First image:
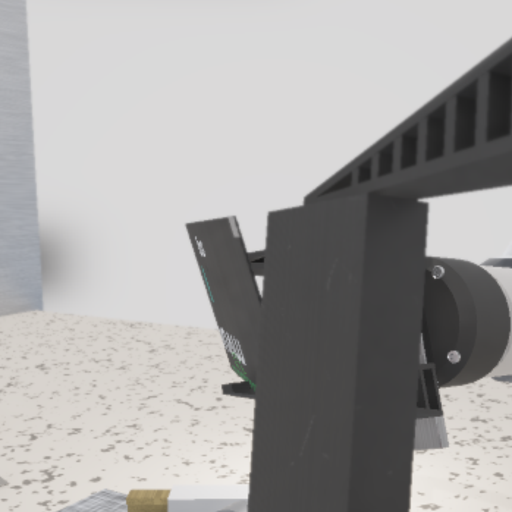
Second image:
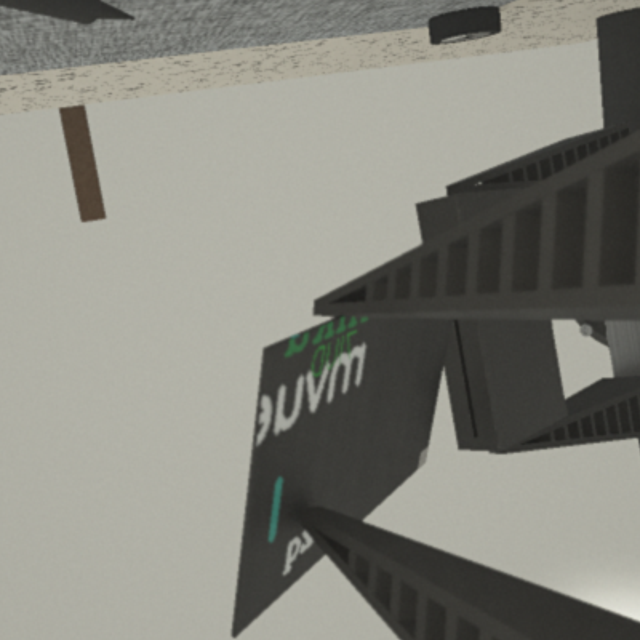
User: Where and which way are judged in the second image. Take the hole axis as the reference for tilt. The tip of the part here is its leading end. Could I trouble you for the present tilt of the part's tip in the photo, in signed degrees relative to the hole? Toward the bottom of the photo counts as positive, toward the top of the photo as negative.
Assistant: -6.5°
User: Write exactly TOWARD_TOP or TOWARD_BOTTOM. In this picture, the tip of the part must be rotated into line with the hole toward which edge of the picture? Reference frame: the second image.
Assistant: TOWARD_BOTTOM
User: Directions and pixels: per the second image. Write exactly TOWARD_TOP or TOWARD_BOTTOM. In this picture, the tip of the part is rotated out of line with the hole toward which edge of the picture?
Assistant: TOWARD_TOP
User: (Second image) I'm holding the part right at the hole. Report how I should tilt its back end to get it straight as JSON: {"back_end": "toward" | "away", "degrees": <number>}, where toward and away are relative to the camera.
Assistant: {"back_end": "away", "degrees": 11.1}
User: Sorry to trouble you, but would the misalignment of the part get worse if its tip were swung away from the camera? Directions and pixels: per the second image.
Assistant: Yes
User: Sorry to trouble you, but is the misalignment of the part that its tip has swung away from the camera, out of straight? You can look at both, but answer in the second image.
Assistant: Yes
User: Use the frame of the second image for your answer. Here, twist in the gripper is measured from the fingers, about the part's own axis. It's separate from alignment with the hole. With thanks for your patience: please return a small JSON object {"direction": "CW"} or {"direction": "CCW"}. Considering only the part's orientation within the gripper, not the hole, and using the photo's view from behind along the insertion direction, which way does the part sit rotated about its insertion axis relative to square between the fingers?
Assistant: {"direction": "CW"}
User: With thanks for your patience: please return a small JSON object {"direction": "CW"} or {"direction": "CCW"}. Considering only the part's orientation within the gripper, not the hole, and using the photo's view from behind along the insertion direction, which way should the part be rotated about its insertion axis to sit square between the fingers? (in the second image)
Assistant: {"direction": "CCW"}
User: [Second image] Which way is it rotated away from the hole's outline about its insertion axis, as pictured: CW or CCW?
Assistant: CW
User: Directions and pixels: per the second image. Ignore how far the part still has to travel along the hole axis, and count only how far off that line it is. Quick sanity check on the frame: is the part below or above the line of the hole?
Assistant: Below
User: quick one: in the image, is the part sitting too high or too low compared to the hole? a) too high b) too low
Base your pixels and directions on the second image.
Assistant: b
